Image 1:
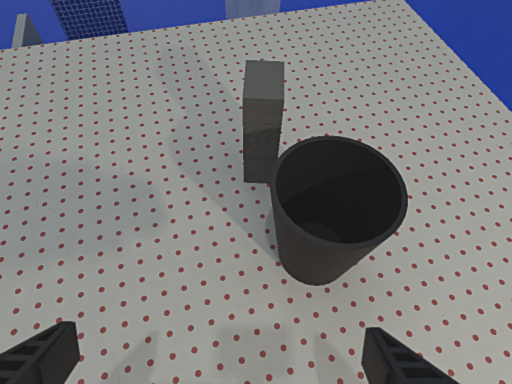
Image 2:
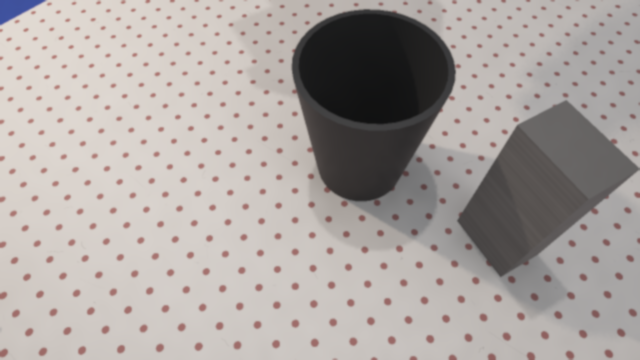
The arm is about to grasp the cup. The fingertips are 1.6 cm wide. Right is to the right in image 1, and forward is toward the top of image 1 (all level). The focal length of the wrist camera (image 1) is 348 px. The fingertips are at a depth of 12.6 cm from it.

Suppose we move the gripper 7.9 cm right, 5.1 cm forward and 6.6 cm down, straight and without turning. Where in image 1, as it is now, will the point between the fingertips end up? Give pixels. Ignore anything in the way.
(363, 273)

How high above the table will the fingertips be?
6.1 cm

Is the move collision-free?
Yes

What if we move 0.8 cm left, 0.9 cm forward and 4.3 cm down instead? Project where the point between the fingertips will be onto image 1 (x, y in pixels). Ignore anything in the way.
(212, 339)
